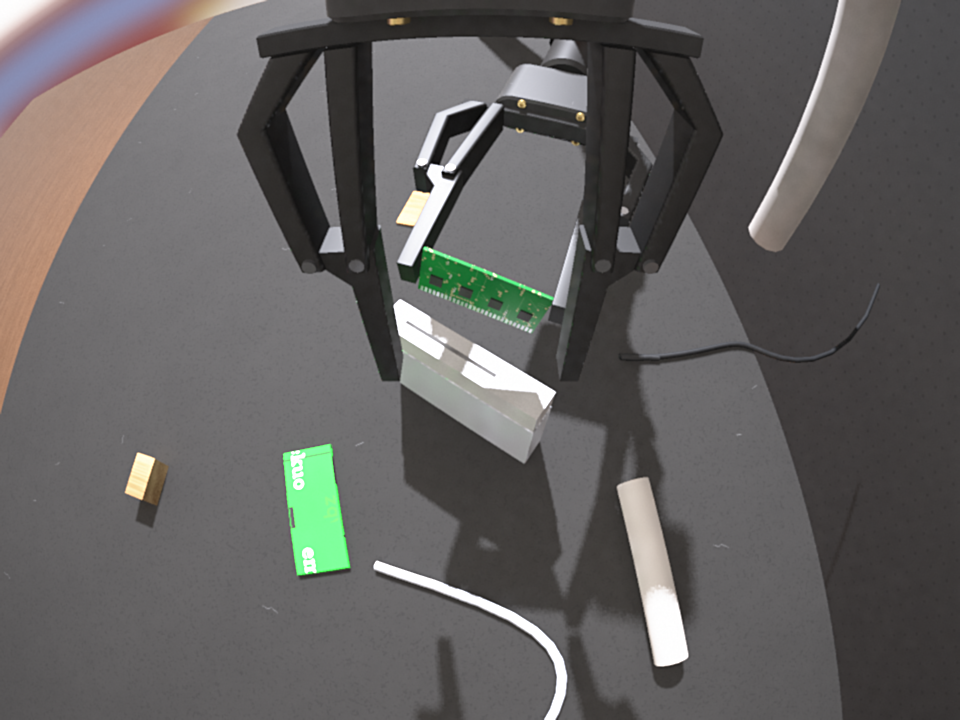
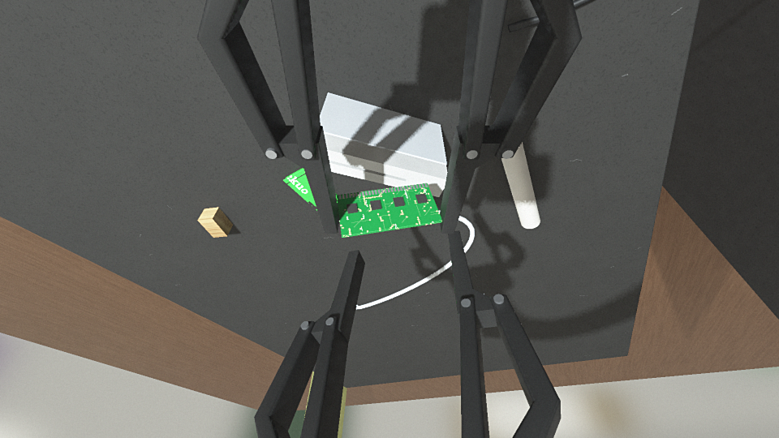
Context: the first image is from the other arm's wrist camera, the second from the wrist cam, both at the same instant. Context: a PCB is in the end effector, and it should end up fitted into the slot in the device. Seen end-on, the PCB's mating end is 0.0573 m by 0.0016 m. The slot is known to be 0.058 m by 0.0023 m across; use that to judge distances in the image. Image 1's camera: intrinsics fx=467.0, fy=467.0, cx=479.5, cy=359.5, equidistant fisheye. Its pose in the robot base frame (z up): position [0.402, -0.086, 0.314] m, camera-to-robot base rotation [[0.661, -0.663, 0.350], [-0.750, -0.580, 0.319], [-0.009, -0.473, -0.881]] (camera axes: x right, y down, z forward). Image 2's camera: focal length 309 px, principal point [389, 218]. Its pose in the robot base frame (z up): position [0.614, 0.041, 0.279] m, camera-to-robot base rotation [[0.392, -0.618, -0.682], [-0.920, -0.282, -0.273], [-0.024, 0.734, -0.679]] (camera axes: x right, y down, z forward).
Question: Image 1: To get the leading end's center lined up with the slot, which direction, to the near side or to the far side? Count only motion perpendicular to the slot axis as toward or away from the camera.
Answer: near side

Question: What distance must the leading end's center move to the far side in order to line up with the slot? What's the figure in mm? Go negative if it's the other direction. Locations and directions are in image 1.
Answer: -2.7

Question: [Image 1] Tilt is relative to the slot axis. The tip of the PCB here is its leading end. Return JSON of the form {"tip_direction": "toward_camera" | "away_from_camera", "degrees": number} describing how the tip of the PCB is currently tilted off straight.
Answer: {"tip_direction": "away_from_camera", "degrees": 7}

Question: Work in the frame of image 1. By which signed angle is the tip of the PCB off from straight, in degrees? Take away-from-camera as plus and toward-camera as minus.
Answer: +7°

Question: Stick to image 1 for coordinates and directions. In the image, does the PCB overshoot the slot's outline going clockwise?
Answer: No.

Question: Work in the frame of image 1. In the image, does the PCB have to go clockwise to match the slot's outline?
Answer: Yes.
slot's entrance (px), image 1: [449, 347]
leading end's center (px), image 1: [475, 309]
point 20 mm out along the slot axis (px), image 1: [446, 326]
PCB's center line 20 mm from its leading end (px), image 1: [483, 288]
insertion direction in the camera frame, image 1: [0.01, 0.47, 0.88]
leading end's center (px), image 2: [382, 189]
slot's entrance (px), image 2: [367, 170]
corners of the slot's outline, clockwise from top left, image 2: [327, 159], [406, 179], [405, 181], [326, 162]
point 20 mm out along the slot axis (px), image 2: [365, 189]
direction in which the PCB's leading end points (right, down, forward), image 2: [-0.19, -0.75, 0.63]
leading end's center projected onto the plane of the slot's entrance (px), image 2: [384, 161]
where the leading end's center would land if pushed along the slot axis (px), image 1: [476, 340]
